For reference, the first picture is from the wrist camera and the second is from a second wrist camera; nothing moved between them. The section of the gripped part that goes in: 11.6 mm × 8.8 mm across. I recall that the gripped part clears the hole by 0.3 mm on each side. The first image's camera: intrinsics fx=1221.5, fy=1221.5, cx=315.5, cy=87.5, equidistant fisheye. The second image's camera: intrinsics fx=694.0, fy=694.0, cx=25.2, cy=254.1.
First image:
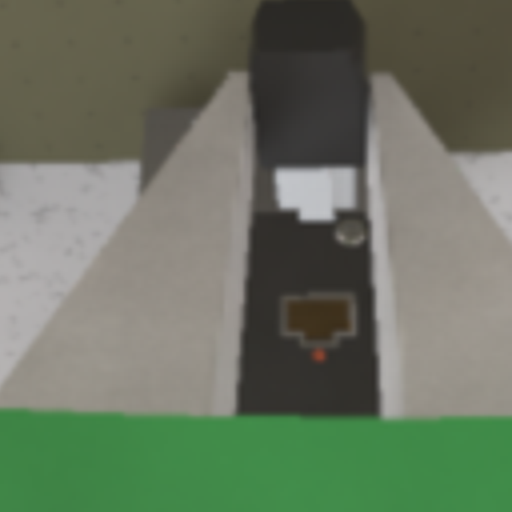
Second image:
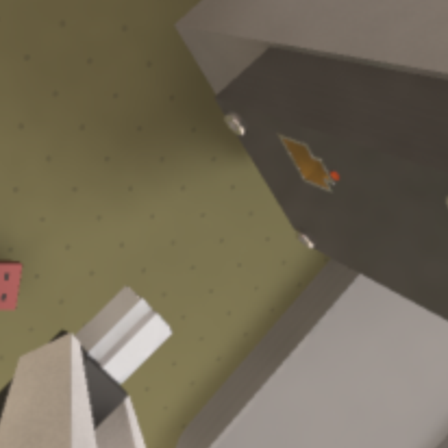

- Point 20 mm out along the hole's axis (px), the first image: x=317, y=260
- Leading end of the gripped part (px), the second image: x=149, y=308
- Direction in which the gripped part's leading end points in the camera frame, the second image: [0.71, -0.71, 0.00]
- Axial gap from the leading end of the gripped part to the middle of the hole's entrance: 43.0 mm
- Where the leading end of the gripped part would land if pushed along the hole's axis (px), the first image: x=319, y=321
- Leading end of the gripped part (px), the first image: x=317, y=191
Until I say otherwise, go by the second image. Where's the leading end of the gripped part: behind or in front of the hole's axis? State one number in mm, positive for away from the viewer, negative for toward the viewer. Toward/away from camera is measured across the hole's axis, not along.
-1.1
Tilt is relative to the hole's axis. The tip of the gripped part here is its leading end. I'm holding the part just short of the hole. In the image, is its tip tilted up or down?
Up
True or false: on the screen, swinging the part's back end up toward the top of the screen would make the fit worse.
False
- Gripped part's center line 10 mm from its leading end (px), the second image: x=114, y=343
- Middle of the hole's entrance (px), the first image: x=318, y=315
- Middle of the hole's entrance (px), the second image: x=305, y=163
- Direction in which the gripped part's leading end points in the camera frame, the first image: [0.04, 0.60, 0.80]
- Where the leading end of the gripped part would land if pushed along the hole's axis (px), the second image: x=309, y=164
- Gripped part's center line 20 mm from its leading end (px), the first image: x=311, y=117
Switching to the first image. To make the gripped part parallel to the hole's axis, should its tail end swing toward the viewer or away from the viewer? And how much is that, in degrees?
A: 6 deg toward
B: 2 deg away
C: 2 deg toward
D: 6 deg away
B
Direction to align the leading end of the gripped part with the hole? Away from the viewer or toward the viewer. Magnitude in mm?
1.3 mm away
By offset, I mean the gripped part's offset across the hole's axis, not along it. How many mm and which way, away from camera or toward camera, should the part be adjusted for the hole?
1.3 mm away from the camera.
